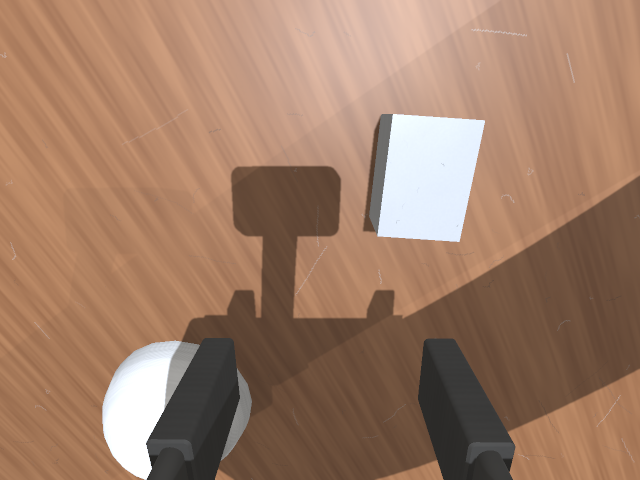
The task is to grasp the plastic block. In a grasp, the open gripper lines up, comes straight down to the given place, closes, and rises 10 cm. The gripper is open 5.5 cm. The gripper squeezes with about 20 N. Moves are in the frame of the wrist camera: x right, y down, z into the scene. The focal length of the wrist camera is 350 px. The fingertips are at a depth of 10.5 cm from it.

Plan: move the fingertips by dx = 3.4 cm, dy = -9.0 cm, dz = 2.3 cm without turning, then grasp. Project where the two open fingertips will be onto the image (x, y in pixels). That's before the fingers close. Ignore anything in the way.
(345, 101) and (496, 99)

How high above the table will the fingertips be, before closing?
0.9 cm

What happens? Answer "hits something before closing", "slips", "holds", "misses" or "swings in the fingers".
holds
